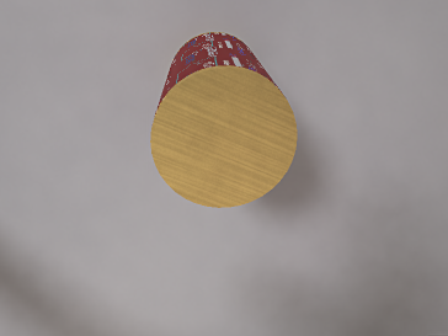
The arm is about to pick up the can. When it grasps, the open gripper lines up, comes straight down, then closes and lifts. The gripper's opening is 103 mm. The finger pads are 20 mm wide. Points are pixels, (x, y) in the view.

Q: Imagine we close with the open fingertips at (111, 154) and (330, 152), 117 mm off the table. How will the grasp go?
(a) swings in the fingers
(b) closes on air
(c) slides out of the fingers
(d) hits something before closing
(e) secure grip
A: e
